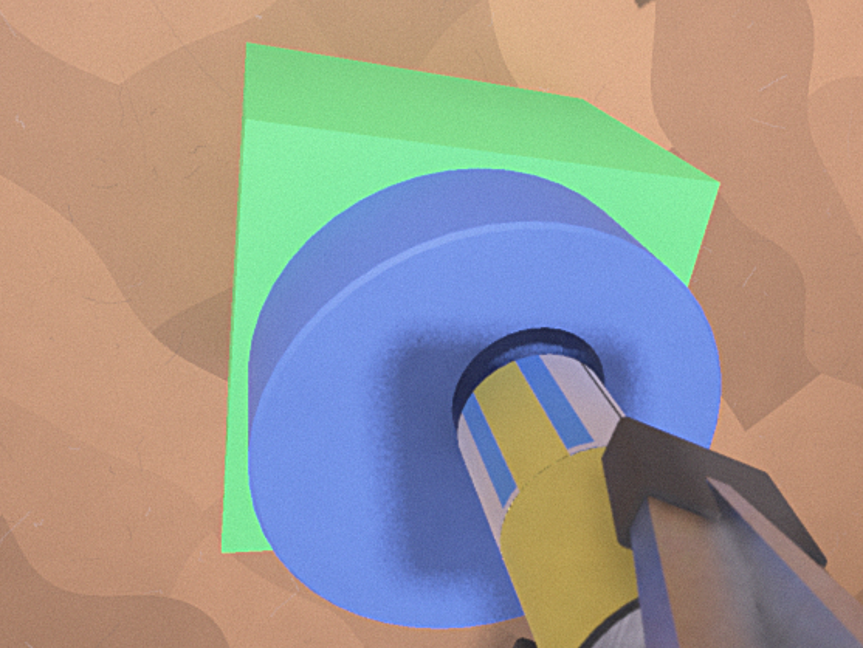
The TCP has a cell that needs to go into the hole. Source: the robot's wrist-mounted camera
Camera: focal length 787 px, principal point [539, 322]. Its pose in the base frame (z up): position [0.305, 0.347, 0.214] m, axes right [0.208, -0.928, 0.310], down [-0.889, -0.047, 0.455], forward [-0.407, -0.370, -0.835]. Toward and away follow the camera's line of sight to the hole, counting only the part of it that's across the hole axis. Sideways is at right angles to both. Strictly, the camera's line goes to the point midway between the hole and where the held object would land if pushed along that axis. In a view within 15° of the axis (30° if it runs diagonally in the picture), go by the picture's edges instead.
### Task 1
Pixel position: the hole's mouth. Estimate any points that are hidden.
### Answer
[530, 398]
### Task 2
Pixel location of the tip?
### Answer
[533, 421]
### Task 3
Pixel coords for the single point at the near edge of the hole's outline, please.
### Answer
[498, 339]
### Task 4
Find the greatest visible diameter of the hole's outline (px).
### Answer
160 px
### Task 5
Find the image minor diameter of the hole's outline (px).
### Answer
127 px
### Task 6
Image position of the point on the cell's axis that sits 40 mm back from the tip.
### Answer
[632, 600]
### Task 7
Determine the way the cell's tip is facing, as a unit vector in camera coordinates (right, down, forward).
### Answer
[-0.32, -0.45, 0.83]
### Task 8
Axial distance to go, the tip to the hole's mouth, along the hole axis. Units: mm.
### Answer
3.5 mm
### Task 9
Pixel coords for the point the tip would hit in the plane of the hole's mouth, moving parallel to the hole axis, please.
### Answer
[527, 409]
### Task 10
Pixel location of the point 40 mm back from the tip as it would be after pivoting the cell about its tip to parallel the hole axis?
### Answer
[630, 600]
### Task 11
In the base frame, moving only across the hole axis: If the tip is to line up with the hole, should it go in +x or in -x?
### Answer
+x
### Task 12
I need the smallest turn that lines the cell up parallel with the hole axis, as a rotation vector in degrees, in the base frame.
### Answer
[0, 0, 0]
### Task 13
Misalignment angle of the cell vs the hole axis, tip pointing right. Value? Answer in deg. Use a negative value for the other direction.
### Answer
0
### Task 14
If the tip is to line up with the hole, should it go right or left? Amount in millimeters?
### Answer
right, 1.4 mm
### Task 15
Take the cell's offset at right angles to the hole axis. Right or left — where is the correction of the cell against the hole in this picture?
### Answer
Right
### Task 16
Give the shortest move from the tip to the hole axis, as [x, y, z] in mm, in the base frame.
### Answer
[2.3, -0.1, 0.0]
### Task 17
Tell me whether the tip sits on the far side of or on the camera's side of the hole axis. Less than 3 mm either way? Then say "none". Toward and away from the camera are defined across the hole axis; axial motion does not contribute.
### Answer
none
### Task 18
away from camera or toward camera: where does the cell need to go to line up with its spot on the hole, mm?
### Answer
toward camera, 1.8 mm
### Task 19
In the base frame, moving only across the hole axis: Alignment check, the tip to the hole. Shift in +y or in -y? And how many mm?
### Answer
-y, 0.1 mm
